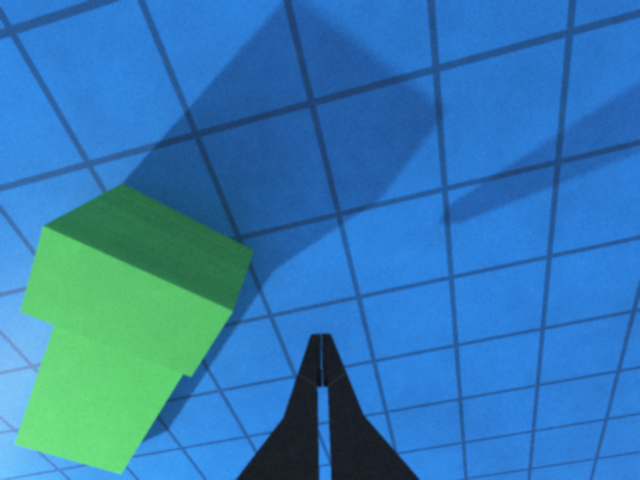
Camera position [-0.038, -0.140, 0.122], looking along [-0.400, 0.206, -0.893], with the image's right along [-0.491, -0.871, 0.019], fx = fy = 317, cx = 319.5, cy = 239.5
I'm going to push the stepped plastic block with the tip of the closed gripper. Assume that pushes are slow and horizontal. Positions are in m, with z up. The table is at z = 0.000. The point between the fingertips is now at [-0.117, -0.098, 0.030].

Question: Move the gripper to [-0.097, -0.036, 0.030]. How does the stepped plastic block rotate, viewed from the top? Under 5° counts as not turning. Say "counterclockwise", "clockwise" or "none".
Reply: none

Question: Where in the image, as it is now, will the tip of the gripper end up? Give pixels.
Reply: [161, 365]

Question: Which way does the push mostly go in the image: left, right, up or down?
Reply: left

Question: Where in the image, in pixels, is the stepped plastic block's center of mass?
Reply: [126, 344]

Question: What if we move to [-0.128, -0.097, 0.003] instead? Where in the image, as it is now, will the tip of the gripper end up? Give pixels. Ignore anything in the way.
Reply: [329, 313]

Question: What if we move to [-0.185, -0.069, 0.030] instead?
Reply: [336, 451]

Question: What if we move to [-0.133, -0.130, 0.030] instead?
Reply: [413, 334]

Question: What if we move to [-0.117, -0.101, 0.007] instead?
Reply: [326, 297]

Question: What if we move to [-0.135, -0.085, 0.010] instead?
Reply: [314, 343]
